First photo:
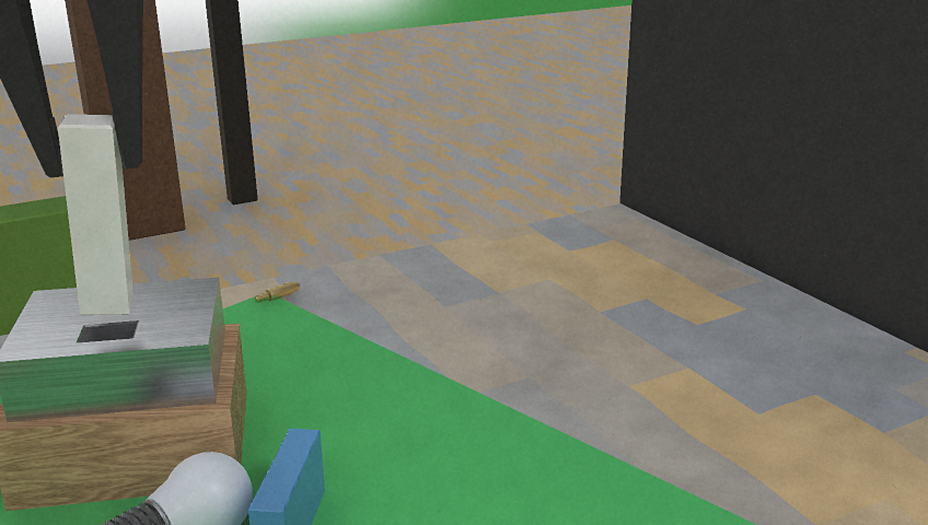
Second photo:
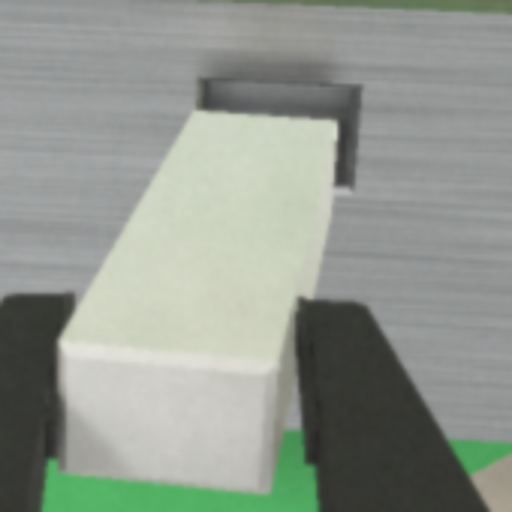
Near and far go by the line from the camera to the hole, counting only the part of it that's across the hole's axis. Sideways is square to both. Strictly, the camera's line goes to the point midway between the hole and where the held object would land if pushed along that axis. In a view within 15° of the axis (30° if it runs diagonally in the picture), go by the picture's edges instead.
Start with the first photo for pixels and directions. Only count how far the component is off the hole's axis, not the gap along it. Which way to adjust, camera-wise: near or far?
Far.

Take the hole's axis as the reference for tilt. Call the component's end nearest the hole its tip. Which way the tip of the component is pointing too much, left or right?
It points too much to the left.

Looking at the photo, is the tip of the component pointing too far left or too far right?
It's pointing too far left.

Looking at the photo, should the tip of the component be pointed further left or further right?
It should be pointed further right.

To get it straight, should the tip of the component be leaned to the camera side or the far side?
Lean it 6° to the camera side.

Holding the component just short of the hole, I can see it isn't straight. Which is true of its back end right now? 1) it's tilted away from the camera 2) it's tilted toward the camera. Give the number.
2

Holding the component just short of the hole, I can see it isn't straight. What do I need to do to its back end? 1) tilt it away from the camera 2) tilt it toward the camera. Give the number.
1

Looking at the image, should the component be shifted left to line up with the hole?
Yes
